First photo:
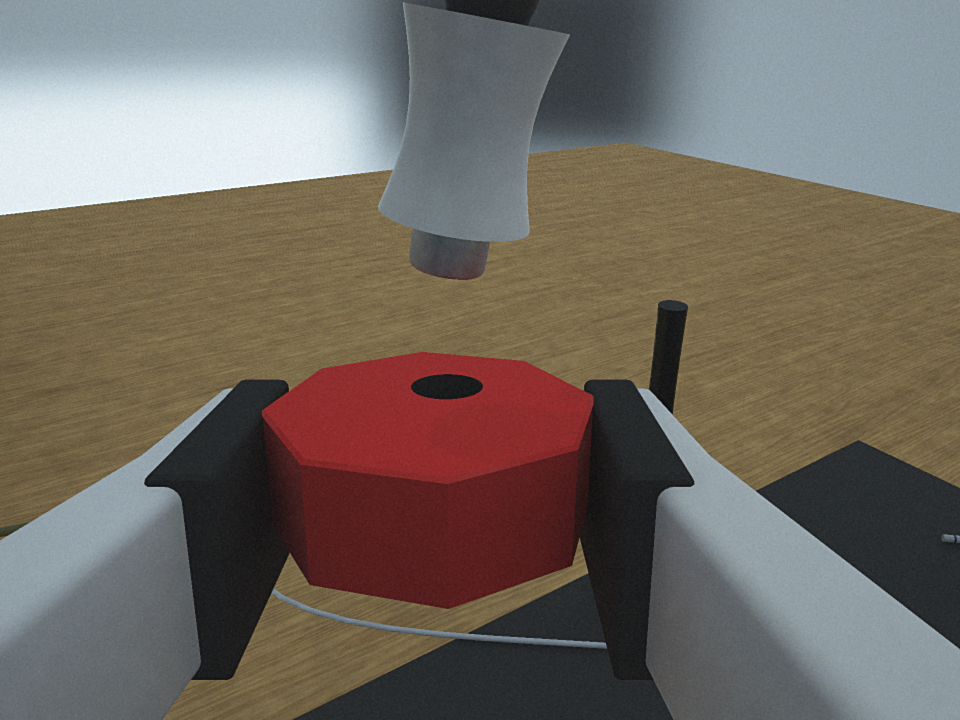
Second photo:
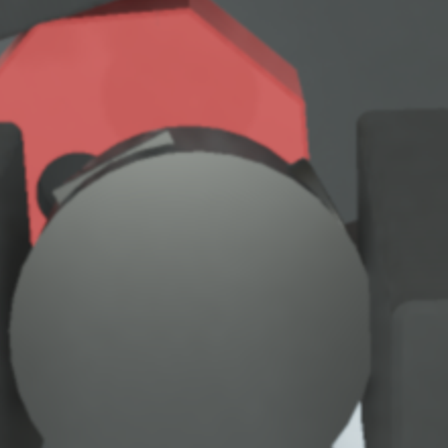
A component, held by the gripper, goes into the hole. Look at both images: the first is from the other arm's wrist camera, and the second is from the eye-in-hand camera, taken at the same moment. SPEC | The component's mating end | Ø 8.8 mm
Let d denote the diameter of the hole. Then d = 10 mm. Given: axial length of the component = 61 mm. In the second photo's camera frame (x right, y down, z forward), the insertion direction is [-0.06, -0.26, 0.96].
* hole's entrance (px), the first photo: x=446, y=386
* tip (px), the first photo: x=446, y=267
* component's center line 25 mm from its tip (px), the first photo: x=484, y=33
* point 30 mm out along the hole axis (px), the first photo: x=444, y=163
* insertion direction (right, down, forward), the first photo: [-0.01, 0.95, 0.32]
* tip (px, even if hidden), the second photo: x=181, y=205
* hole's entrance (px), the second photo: x=79, y=193
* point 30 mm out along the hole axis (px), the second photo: x=55, y=290
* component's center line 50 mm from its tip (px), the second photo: x=191, y=300
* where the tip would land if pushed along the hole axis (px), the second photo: x=183, y=150
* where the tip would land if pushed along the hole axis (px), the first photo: x=447, y=423
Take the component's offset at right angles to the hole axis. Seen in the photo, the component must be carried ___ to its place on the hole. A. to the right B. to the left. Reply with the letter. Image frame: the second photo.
B
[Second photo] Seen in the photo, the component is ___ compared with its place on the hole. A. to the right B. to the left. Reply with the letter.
A
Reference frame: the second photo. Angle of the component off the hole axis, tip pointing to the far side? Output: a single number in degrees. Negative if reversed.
11
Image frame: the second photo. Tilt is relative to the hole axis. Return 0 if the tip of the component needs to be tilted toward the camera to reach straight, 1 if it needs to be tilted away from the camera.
0
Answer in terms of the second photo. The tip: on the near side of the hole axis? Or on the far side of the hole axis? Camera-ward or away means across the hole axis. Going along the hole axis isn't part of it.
near side
